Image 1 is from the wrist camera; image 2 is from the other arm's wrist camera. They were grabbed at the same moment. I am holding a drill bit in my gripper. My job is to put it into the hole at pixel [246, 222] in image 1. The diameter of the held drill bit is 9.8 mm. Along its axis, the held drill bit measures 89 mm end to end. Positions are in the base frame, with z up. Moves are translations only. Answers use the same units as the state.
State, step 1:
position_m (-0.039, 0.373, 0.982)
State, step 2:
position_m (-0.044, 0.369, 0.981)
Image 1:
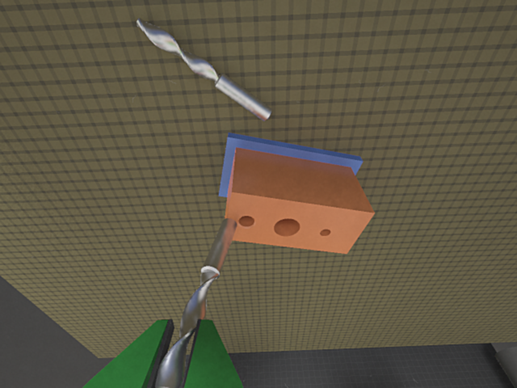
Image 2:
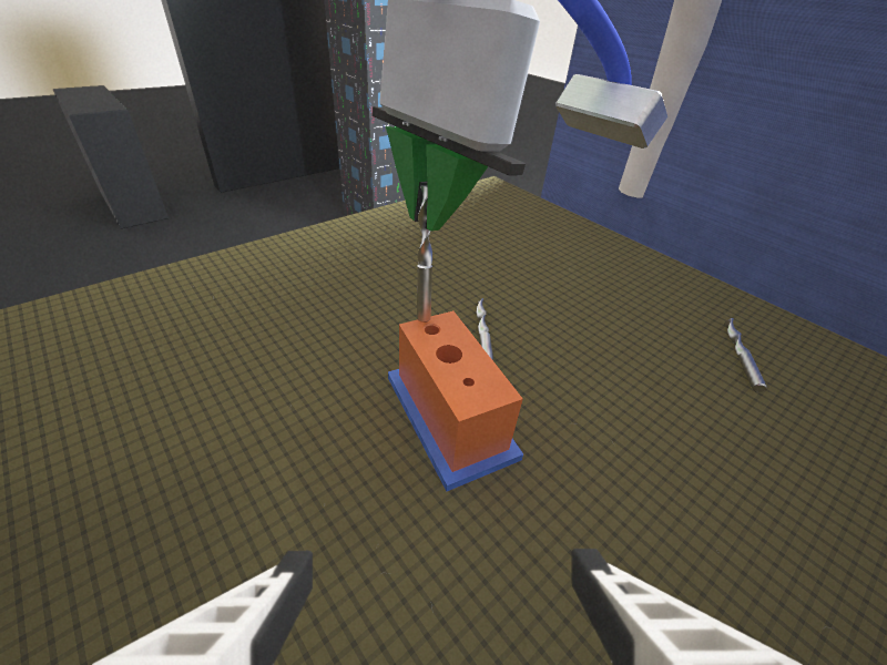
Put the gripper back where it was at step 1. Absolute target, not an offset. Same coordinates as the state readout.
(-0.039, 0.373, 0.982)
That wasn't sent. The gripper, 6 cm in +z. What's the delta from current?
(0.000, 0.000, 0.060)
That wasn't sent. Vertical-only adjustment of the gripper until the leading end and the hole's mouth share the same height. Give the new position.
(-0.044, 0.369, 0.980)
